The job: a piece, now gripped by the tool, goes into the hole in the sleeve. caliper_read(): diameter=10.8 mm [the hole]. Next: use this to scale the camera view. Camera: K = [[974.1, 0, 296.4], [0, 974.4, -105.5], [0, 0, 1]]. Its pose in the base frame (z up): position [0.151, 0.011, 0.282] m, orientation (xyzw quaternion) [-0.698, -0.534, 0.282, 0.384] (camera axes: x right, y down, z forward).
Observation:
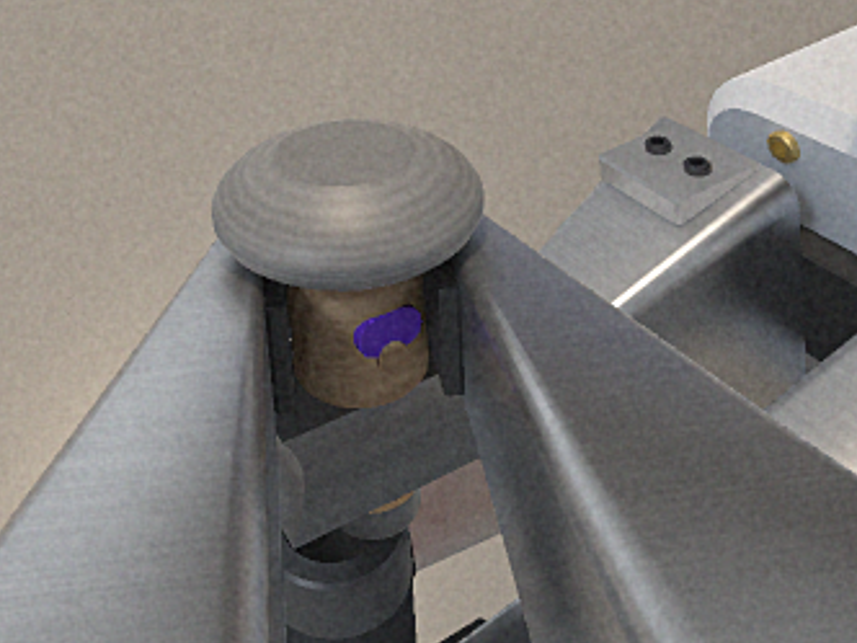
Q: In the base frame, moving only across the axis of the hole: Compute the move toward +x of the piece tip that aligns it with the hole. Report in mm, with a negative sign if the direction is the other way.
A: -1

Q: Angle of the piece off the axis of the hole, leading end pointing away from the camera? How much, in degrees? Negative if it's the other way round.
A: 0

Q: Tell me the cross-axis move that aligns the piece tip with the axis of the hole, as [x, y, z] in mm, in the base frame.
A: [-1.0, -4.4, -0.4]

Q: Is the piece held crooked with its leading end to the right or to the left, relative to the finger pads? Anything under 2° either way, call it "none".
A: none

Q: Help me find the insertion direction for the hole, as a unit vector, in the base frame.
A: [0.37, 0.00, -0.93]

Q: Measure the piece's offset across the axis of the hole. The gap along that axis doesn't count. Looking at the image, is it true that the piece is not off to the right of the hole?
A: No

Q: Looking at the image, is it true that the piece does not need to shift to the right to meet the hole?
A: Yes
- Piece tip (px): (373, 499)
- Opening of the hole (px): (331, 517)
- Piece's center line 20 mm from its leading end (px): (358, 333)
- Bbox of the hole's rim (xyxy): [281, 477, 382, 562]
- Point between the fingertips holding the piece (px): (347, 250)
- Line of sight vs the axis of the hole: 45°
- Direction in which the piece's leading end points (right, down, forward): [0.09, 0.97, 0.21]
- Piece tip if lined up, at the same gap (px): (330, 503)
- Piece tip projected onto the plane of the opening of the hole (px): (374, 514)
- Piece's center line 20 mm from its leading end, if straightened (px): (359, 333)
